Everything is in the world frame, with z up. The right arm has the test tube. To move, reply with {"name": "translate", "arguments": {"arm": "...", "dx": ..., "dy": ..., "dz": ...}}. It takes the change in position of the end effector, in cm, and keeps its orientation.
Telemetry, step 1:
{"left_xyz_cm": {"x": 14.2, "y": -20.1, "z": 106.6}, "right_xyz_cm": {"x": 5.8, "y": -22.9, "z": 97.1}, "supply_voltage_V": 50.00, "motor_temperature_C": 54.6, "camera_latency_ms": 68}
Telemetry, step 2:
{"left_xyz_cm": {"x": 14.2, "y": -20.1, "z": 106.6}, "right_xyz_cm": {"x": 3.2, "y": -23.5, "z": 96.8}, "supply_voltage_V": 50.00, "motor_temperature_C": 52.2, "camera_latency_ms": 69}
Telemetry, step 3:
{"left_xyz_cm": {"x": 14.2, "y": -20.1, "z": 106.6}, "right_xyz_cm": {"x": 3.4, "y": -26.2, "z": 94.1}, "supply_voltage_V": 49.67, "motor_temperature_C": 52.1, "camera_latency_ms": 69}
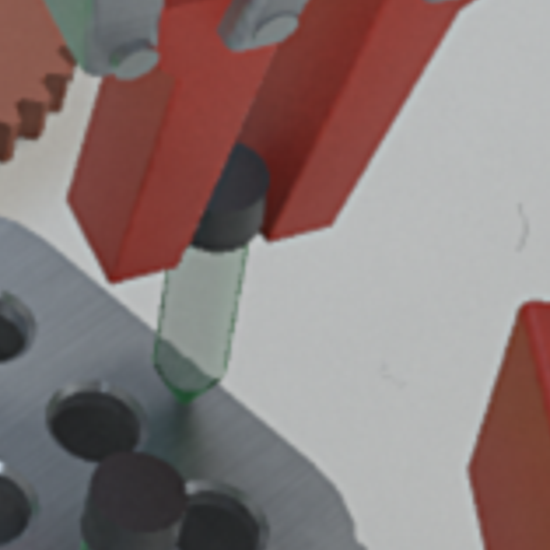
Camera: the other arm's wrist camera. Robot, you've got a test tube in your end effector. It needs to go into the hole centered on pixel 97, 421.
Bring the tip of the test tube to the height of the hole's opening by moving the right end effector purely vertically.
{"name": "translate", "arguments": {"arm": "right", "dx": 0.0, "dy": 0.0, "dz": 0.0}}
